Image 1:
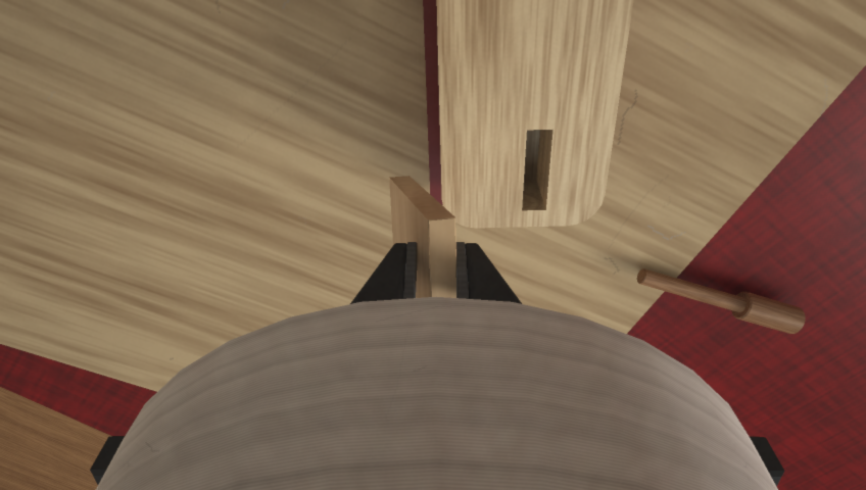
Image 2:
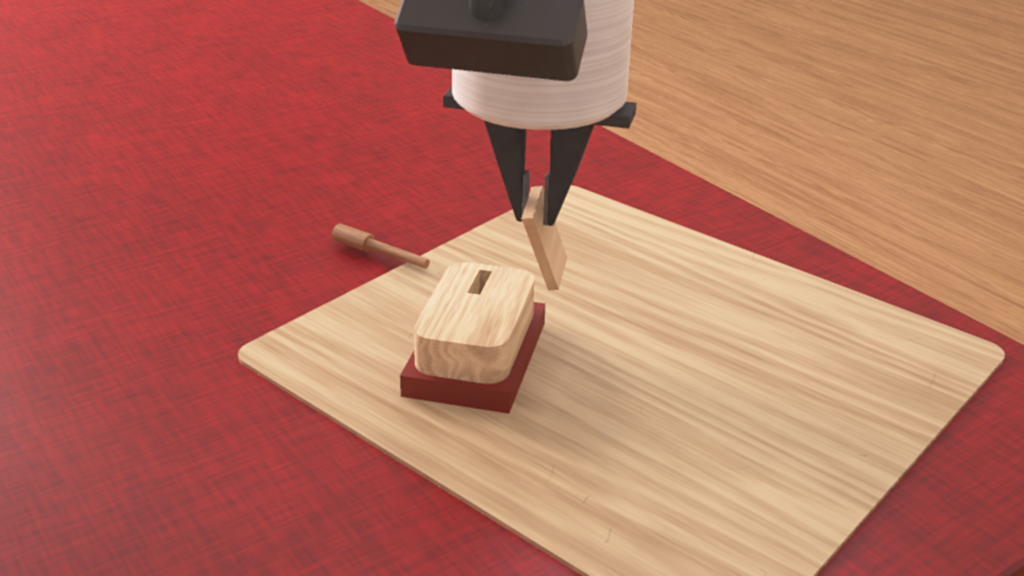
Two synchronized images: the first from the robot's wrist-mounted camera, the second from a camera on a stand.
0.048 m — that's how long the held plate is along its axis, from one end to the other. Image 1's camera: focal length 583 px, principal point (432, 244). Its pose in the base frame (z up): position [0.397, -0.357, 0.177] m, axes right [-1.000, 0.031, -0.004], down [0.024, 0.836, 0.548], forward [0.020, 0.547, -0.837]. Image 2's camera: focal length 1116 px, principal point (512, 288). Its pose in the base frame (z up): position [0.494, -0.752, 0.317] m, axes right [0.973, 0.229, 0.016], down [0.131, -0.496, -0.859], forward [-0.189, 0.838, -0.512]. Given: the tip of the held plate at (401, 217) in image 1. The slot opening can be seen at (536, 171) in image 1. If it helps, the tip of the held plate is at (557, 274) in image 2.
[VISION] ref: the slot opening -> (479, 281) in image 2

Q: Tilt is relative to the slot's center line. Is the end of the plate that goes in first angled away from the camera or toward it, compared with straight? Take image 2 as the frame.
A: away
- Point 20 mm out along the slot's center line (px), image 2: (479, 246)

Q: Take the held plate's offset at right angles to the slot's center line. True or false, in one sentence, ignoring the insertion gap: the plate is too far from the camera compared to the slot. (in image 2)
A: True, it is too far from the camera.

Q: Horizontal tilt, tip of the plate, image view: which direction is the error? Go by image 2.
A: Right

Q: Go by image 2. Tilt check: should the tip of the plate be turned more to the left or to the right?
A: left
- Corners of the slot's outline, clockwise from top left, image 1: (526, 130), (553, 129), (546, 210), (521, 210)

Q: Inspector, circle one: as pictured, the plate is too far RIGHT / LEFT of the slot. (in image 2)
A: Right
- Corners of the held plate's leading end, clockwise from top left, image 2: (557, 258), (567, 257), (558, 290), (548, 290)
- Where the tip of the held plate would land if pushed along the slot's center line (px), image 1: (402, 210)
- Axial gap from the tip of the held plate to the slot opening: 3.8 mm
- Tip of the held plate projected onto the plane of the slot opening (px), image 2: (557, 280)

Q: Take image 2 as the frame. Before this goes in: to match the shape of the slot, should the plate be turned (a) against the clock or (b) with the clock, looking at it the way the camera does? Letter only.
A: a

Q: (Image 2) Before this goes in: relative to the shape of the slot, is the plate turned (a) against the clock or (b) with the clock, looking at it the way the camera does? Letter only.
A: b
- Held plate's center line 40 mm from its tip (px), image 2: (536, 214)

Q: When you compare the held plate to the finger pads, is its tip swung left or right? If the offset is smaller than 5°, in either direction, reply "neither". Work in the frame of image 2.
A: Right
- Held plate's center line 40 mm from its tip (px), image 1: (434, 261)
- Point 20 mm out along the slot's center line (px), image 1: (548, 207)
